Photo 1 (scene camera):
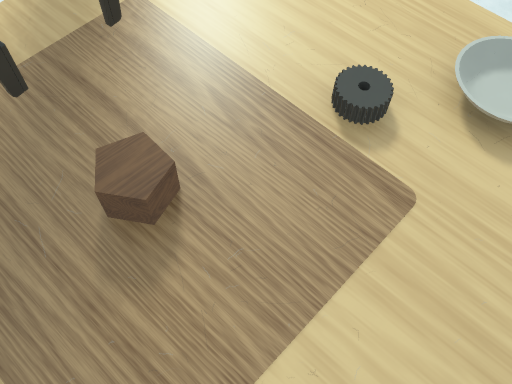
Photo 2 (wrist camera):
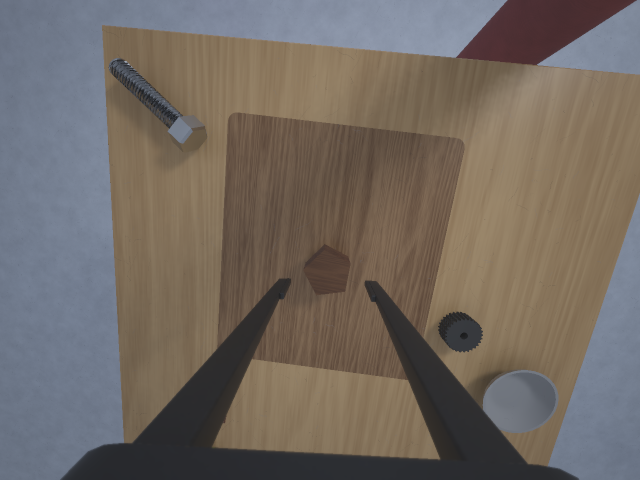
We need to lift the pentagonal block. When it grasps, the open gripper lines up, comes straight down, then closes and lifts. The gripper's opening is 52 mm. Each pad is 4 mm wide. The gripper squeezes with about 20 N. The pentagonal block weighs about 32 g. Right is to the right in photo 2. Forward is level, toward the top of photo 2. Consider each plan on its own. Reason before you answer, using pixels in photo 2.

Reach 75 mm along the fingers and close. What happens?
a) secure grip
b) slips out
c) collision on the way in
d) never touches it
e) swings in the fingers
Open fingertips: [302, 255] and [353, 256]
Their height above the table: 35 mm
Way in: clear.
Between the pads: nothing. They close 3 mm short of it.
Answer: d

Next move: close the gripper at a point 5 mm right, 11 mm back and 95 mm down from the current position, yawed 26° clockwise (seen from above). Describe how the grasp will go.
Open fingertips: [312, 251] and [353, 272]
Their height above the table: 14 mm
Way in: clear.
The fingers overlap it by 18 mm from their tips.
Width at the pads: 38 mm
Once gripped, the pads press on it about 20° from head-on.
Weight: about 32 g
Center of mass: [327, 269], 10 mm horizontally from the middle of where it's gripped
The pads can hold that.
Answer: It's held firmly, and lifts cleanly.

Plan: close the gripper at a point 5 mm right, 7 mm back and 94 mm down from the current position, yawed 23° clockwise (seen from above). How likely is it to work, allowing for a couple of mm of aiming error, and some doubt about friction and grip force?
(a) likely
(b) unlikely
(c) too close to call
Open fingertips: [311, 248] and [354, 267]
Their height above the table: 16 mm
Way in: clear.
The fingers overlap it by 16 mm from their tips.
Width at the pads: 36 mm
Once gripped, the pads press on it about 20° from head-on.
Weight: about 32 g
Center of mass: [327, 269], 14 mm horizontally from the middle of where it's gripped
The pads can hold that.
Answer: a

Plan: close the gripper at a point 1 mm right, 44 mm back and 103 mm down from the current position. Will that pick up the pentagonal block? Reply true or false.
Open fingertips: [306, 286] and [351, 287]
Their height above the table: 7 mm
Way in: clear.
The fingers overlap it by 25 mm from their tips.
They only catch its edge, so the first finger pushes it aside.
Answer: false

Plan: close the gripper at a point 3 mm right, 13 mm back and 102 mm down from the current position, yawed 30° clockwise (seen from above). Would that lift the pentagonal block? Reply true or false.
Open fingertips: [310, 249] and [349, 272]
Their height above the table: 8 mm
Way in: clear.
The fingers overlap it by 24 mm from their tips.
Width at the pads: 40 mm
Once gripped, the pads press on it about 20° from head-on.
Weight: about 32 g
Center of mass: [327, 269], 8 mm horizontally from the middle of where it's gripped
The pads can hold that.
Answer: true
